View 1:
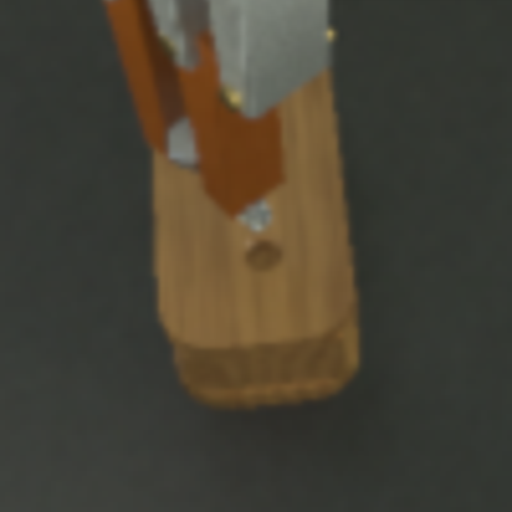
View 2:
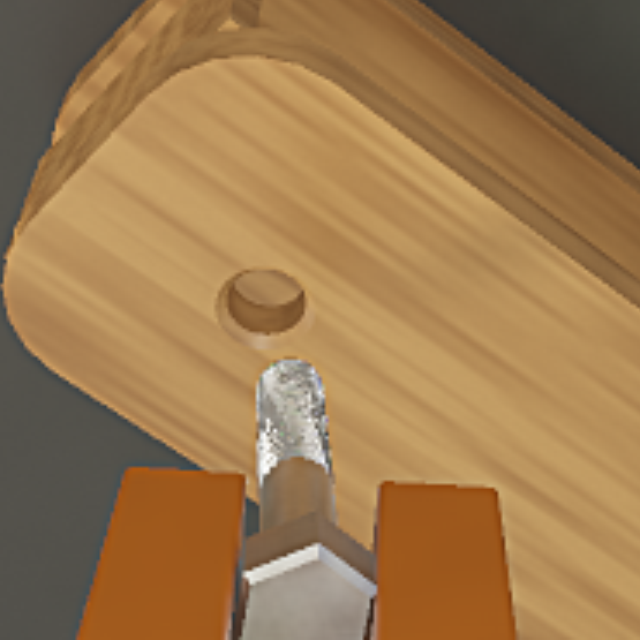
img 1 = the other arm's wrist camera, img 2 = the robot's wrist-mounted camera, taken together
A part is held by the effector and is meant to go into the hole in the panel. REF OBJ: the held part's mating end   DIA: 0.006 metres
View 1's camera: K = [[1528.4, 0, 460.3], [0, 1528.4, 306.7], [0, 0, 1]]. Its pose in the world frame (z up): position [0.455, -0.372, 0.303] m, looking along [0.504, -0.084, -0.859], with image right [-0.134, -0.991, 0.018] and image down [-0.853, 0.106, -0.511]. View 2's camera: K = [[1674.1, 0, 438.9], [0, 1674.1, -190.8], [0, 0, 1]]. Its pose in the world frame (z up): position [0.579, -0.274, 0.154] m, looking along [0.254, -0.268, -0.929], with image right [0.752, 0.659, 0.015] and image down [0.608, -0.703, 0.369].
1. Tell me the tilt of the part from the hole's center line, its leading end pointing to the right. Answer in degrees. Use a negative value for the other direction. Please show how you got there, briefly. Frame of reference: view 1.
Leading end at (259,218)
30 mm back along its center line: (202,152)
If it were straight, that would be at (244,131)
The difference has a component of 44.8 px to the left
At about 5.23 px/mm, that's 44.8 / 5.23 = 8.6 mm
Its tail end leans asin(8.6 / 30) = 17° that way, so its leading end points to the right
=> +17
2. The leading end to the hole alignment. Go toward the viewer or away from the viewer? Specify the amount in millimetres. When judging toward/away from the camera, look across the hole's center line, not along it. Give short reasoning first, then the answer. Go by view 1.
View 1: leading end at (259,218), hole at (263,252)
View 2: leading end at (289,388), hole at (265,308)
Let g be the gap along the axis, d the offset away from view 1's camera, and s the offset to the right in view 1
s ≈ 0.4 mm
In view 1 it looks 7.3 mm out along the axis: 0.55 g + 0.84 d = 7.3
In view 2 it looks 3.0 mm across the axis (right is positive): 0.87 d - 0.49 s = 3.0
Solving: g = 7.7 mm, d = 3.7 mm
=> 3.7 mm toward
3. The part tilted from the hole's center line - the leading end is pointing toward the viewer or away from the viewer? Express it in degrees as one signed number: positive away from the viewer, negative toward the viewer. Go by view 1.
+5
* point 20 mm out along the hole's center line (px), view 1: (253,199)
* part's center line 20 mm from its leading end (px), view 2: (297,501)
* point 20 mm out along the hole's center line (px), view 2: (245,467)
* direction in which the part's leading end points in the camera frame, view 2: [-0.12, -0.09, 0.99]
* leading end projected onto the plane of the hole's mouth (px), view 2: (295,330)
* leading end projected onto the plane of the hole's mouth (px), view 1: (262,238)
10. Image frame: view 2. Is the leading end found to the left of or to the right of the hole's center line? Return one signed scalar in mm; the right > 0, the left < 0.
+3.0
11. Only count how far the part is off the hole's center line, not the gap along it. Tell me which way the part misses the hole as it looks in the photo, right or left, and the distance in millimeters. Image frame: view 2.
Right, 3.0 millimeters
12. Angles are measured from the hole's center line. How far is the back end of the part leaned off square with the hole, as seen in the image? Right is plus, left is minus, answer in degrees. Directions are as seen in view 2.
4°
